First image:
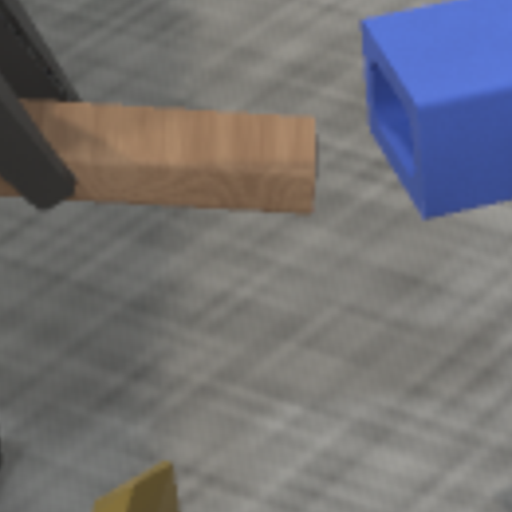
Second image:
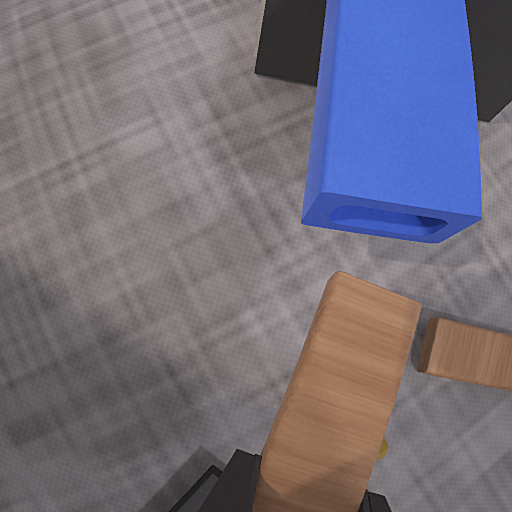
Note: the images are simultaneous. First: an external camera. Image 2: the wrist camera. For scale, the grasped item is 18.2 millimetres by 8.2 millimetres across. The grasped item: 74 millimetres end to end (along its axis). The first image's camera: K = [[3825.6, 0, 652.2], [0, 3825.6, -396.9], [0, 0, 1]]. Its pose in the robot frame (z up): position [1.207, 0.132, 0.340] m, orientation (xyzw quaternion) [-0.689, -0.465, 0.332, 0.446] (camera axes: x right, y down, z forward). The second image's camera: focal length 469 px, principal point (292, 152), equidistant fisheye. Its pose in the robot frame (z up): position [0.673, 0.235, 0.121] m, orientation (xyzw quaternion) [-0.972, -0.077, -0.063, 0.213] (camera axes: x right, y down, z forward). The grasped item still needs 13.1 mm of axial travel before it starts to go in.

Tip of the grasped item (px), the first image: (314, 165)
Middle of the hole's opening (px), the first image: (392, 118)
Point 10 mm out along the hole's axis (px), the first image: (330, 131)
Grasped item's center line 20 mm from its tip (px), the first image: (184, 157)
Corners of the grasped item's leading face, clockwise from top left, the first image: (315, 113), (316, 172), (312, 218), (311, 159)
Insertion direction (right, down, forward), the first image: [0.94, -0.17, 0.31]
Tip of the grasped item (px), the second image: (374, 293)
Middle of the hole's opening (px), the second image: (387, 221)
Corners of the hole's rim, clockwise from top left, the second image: (339, 202), (454, 220), (427, 237), (324, 221)
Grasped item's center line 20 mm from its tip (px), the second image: (342, 390)
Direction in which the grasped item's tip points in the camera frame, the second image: [0.34, -0.74, 0.57]
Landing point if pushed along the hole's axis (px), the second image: (378, 228)
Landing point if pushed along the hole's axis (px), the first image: (394, 147)
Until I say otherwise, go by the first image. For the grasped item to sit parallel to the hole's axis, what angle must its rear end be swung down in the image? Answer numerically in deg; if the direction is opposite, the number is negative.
+16
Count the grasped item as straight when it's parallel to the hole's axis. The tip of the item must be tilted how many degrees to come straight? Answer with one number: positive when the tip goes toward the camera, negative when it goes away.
-8°
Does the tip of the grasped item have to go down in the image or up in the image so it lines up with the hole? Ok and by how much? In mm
4.5 mm up
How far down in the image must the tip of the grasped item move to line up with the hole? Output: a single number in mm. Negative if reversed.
-4.5
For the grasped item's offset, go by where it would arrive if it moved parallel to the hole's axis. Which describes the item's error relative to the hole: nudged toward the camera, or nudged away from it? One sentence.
It's nudged away from the camera.
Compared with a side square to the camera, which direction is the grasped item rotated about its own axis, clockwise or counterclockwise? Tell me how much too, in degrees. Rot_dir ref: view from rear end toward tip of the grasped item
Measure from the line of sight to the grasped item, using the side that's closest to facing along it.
30° clockwise
